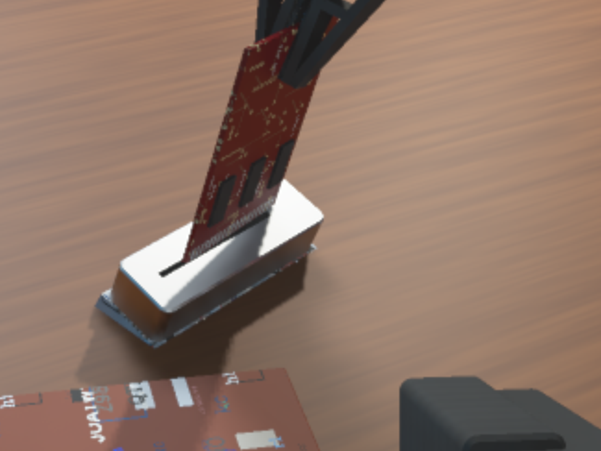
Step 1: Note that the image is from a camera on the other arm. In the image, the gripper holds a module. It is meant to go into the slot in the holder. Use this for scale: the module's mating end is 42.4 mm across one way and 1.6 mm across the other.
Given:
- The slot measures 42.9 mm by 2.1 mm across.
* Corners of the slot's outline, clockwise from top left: [157, 273], [266, 210], [271, 215], [162, 278]
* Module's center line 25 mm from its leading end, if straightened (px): [257, 166]
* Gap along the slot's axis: 2.7 mm
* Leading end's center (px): [230, 231]
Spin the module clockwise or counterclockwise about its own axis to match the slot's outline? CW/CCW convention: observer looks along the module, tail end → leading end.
Clockwise
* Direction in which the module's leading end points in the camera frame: [-0.22, 0.77, 0.60]
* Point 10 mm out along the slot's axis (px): [226, 218]
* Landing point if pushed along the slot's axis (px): [227, 238]
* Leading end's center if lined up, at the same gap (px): [219, 236]
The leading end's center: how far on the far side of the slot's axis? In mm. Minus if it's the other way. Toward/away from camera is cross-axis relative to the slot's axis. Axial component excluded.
+3.3
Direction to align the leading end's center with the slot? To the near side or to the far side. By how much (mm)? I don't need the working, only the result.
3.3 mm to the near side
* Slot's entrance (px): [216, 243]
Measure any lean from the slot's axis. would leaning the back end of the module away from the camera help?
no
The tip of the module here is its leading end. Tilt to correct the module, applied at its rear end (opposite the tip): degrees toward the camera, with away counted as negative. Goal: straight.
9°
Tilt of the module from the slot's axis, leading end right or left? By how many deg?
4 deg right
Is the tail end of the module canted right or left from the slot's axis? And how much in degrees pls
4 deg left
